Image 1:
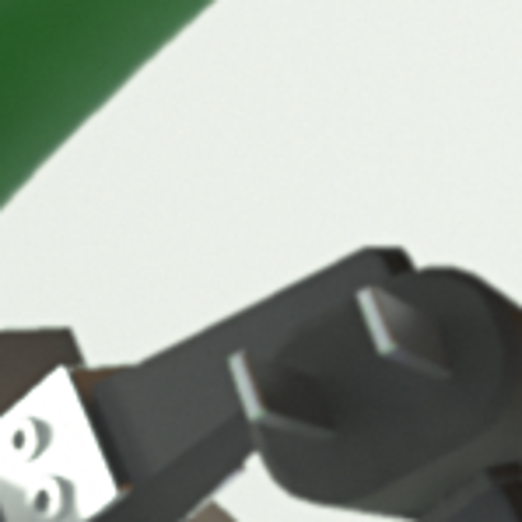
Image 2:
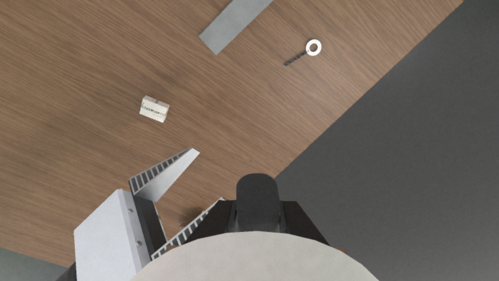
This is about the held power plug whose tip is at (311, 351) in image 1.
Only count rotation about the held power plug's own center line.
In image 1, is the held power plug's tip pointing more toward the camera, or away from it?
toward

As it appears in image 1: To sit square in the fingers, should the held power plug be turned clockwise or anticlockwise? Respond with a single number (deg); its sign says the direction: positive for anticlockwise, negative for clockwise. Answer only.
5.0

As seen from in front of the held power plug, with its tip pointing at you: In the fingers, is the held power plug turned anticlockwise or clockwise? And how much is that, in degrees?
clockwise, 5.0 degrees
